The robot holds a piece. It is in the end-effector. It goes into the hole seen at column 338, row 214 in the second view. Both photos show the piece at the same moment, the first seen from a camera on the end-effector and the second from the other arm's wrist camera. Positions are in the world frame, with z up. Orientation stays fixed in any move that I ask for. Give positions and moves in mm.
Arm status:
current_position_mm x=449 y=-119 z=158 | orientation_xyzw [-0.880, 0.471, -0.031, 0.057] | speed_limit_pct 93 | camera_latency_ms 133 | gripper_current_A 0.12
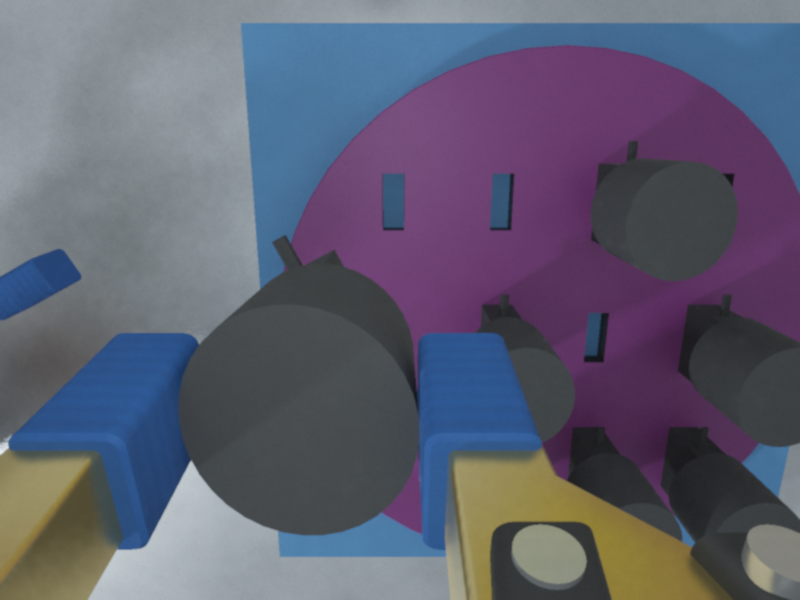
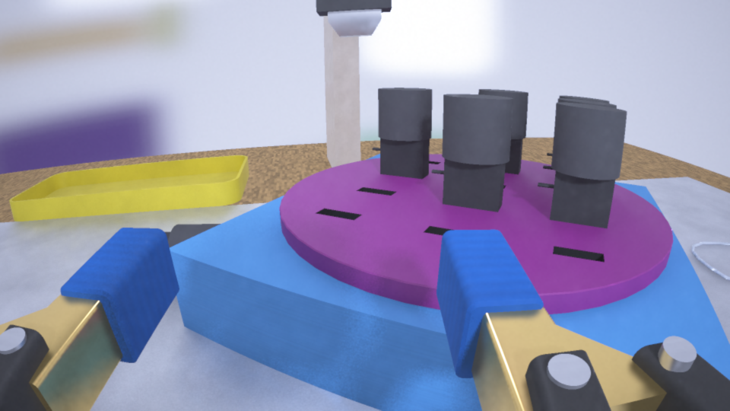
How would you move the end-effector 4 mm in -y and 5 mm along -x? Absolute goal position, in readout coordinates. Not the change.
x=444 y=-123 z=158

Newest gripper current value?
0.12 A
